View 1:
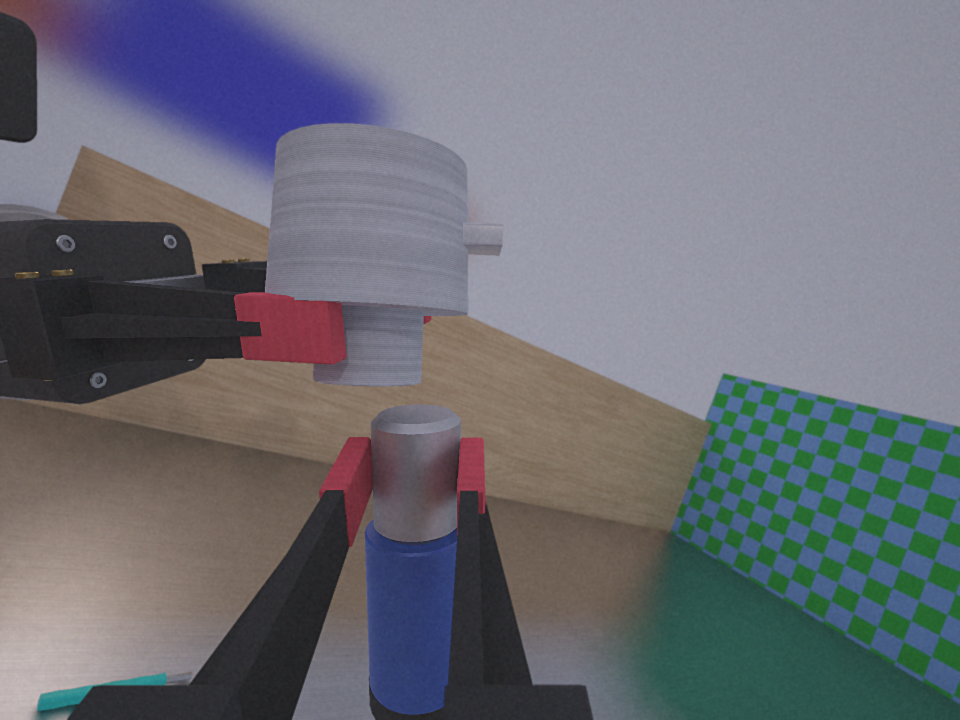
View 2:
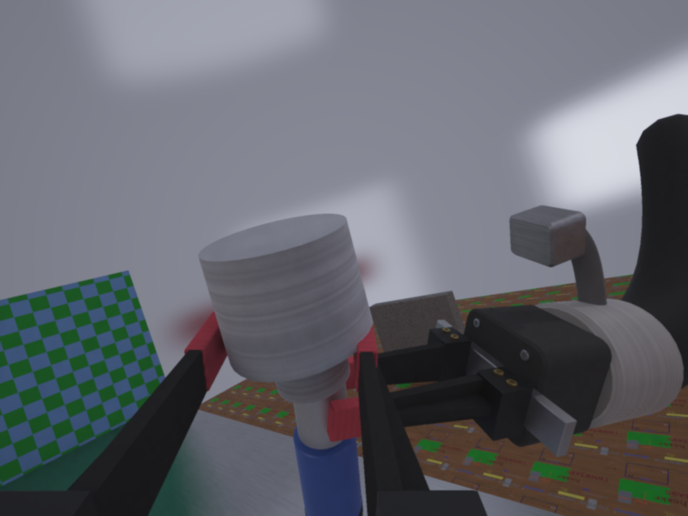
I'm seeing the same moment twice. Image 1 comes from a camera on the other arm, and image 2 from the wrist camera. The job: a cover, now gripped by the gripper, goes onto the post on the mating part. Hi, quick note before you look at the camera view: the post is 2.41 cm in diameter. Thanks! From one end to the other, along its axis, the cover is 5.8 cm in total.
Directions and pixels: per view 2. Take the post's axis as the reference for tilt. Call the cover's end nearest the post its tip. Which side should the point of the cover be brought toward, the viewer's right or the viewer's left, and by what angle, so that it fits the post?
The viewer's left, 6.7°

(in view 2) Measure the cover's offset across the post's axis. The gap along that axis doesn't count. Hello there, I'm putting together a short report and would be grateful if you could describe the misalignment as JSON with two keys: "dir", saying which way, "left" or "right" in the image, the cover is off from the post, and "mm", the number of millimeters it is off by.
{"dir": "left", "mm": 1.5}

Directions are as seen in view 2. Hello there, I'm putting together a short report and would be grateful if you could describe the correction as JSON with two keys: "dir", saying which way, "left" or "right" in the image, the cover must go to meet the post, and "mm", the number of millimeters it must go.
{"dir": "right", "mm": 1.5}

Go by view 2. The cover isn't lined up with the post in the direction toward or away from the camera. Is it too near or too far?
Too near

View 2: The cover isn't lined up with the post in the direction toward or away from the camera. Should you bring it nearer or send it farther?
Farther
